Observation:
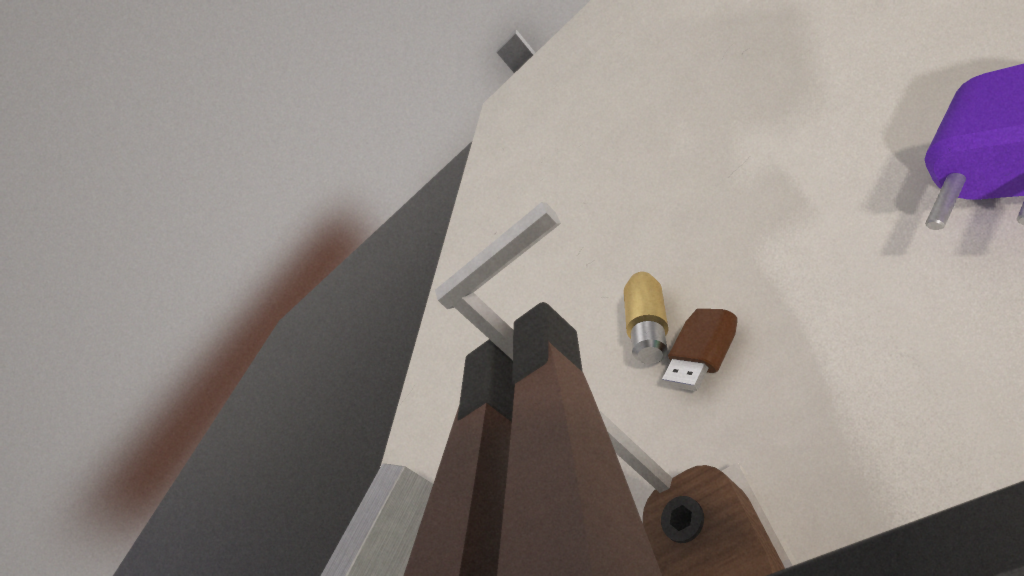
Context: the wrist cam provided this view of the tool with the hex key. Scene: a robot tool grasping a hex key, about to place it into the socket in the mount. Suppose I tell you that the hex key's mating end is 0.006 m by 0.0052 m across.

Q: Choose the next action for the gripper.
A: Tilt the hex key's rear end 2 degrees down in the image and 4 degrees towards the camera, pivoting on its tip. Twist it 5 degrees counterclockwise, as seen from its rear end. Move the hex key 4.1 mm down in the image and 7.5 mm towards the camera. Then slide it straight in.
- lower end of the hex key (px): (663, 483)
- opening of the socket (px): (680, 517)
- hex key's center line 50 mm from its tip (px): (542, 371)
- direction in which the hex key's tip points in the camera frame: [0.68, 0.66, 0.34]
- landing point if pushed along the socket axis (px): (671, 489)
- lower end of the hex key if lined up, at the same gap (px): (672, 511)
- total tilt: 4 degrees
